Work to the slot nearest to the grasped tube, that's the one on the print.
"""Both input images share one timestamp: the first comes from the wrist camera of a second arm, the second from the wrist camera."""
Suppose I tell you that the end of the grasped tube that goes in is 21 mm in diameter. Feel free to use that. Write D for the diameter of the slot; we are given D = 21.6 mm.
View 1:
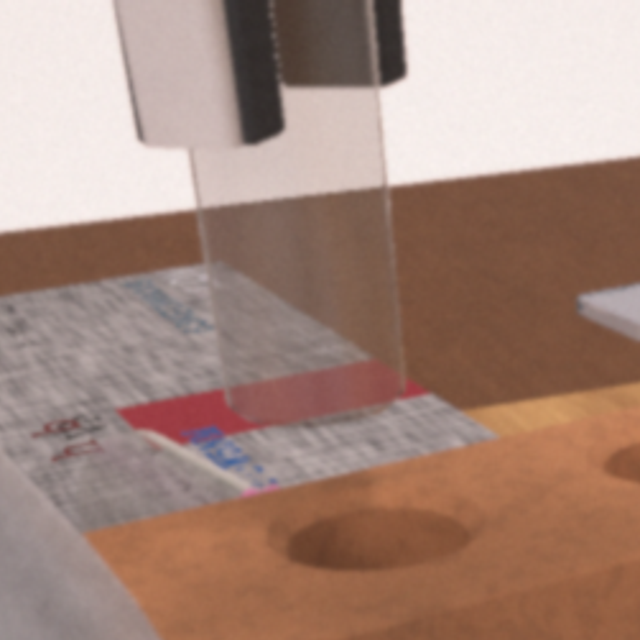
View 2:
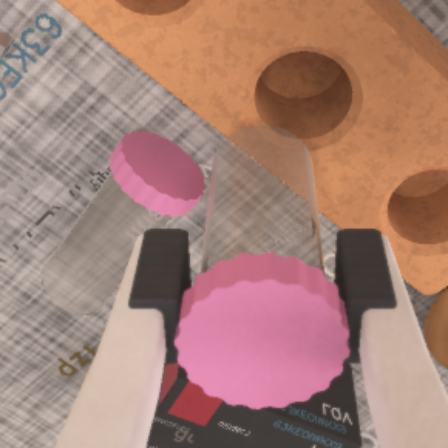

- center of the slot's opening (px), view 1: [376, 526]
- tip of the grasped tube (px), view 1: [317, 400]
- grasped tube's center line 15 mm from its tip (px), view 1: [301, 266]
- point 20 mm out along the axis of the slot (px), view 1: [358, 348]
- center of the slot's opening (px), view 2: [303, 100]
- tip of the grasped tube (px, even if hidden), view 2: [262, 166]
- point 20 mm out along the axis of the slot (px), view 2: [308, 147]
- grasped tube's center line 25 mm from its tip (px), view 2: [262, 239]
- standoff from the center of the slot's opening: 11 mm
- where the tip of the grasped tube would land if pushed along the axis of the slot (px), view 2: [262, 140]
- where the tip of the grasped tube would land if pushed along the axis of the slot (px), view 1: [328, 491]
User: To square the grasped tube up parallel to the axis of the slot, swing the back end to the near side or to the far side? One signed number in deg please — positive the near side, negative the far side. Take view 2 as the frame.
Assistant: 0
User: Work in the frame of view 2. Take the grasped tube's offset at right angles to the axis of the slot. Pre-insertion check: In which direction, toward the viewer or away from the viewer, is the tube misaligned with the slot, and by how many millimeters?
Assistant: Away from the viewer, 10 mm
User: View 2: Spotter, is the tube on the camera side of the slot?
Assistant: No
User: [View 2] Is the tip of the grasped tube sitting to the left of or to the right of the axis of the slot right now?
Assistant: left
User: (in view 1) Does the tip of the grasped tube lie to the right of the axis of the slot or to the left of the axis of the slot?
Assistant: left
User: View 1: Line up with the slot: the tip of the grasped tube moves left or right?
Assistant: right
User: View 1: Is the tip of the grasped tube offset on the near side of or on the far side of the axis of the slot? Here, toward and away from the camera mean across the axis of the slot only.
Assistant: far side
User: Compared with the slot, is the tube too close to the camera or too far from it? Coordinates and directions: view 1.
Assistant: Too far
